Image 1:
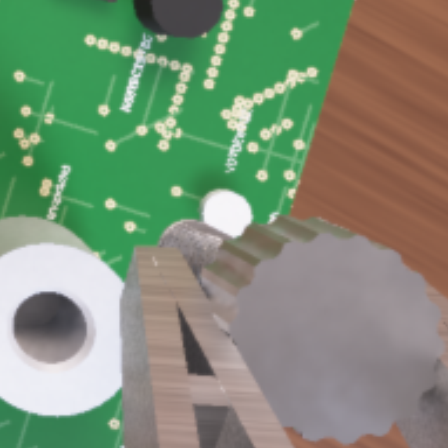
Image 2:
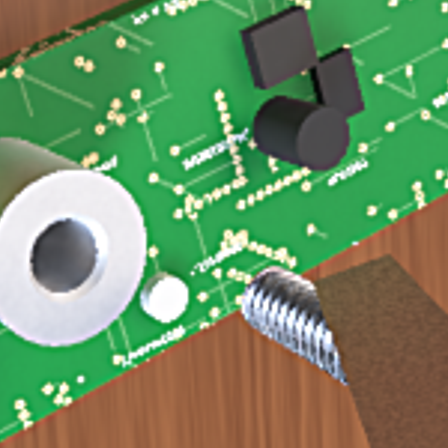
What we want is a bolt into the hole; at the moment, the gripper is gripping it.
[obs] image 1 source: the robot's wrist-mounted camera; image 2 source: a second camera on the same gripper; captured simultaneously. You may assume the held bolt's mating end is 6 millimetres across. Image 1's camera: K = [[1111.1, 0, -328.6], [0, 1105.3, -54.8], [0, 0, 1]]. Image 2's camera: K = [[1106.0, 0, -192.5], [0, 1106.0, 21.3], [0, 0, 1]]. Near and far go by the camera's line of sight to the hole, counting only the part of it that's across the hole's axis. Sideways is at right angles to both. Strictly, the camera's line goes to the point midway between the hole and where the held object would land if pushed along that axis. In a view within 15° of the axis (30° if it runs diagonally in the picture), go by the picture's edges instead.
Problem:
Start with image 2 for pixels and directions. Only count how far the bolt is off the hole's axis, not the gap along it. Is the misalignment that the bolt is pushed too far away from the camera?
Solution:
Yes
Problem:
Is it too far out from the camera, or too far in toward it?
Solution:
Too far out from the camera, 13 mm.
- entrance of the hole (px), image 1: (50, 329)
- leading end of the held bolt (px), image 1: (189, 250)
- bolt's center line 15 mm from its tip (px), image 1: (273, 300)
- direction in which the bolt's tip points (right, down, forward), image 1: [0.04, 0.02, 1.00]
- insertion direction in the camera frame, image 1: [0.13, 0.04, 0.99]
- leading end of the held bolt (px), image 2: (266, 296)
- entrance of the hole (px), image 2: (68, 258)
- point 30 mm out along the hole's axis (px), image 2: (306, 400)
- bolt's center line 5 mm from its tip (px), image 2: (309, 321)
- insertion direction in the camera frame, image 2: [-0.31, -0.12, 0.94]
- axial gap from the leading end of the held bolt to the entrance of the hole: 10 mm
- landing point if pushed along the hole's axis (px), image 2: (197, 261)
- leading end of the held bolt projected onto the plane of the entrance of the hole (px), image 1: (157, 228)
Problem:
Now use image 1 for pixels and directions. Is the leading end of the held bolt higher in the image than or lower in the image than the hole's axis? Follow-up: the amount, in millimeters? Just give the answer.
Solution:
higher, 10 mm
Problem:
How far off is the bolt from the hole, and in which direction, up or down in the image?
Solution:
10 mm up
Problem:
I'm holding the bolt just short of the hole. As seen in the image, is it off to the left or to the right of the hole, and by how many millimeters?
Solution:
To the right, 10 mm
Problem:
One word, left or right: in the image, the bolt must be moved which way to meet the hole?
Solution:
left
